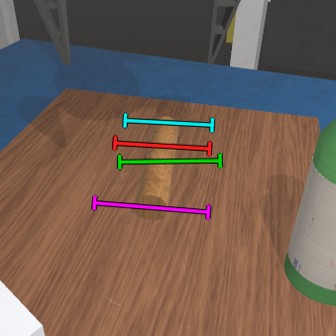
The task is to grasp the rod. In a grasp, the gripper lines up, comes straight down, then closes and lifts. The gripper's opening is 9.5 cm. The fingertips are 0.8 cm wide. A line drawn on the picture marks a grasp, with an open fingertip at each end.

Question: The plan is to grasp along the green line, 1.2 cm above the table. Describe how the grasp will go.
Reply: It's held firmly, and lifts cleanly.
